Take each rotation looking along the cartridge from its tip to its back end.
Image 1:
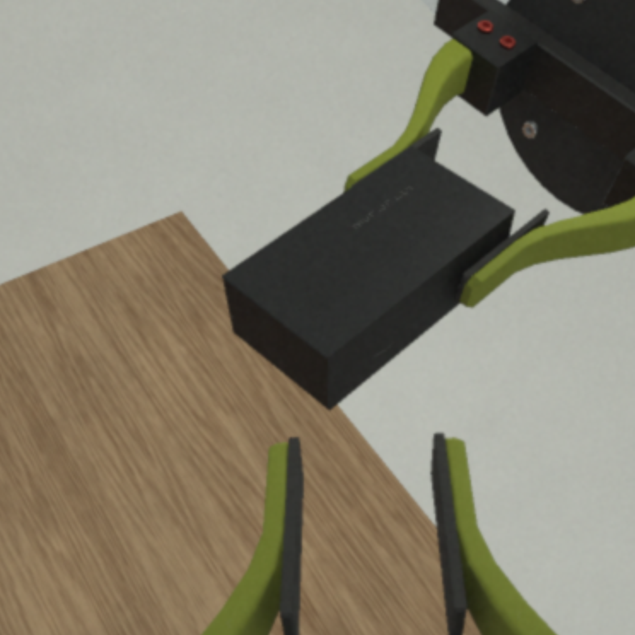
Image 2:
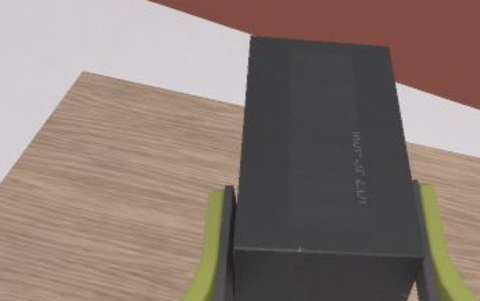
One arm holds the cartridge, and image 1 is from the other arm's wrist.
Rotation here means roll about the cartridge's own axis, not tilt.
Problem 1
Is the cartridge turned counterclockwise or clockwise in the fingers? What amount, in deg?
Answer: 7° counterclockwise
